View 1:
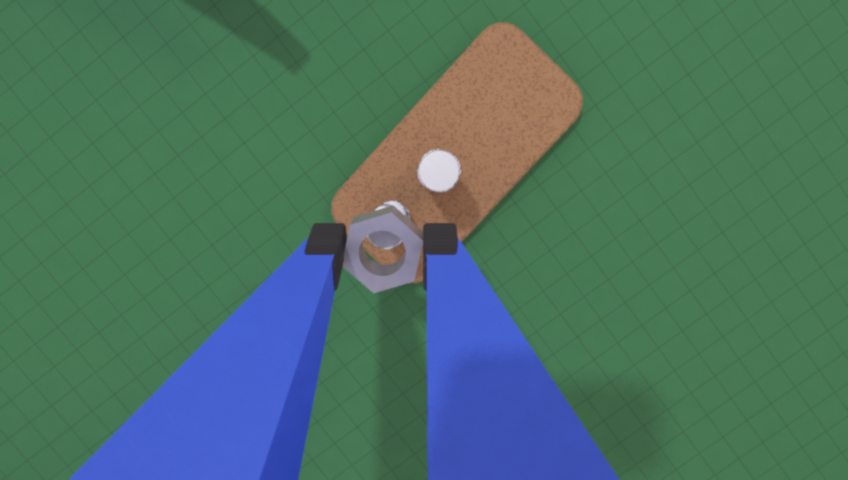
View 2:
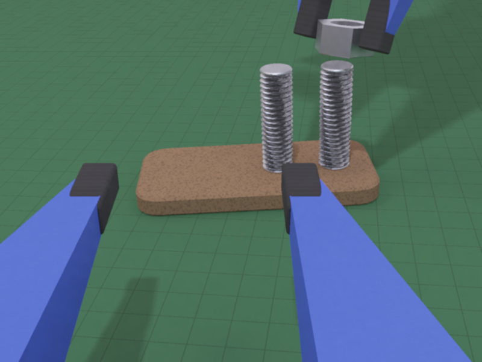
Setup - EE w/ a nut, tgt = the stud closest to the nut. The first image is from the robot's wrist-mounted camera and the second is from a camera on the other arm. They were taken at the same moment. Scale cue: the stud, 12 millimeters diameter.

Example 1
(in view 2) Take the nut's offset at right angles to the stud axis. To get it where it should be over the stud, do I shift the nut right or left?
left
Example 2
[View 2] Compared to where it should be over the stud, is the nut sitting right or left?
right
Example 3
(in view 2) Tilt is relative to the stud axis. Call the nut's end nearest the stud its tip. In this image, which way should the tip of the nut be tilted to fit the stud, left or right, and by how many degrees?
Right, 5 degrees
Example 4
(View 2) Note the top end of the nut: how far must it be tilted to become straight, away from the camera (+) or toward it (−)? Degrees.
-7°
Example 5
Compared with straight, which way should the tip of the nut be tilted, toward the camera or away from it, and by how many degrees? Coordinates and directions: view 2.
Away from the camera, 7°
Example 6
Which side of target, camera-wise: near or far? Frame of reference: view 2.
Far.
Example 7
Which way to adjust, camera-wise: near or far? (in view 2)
Near.
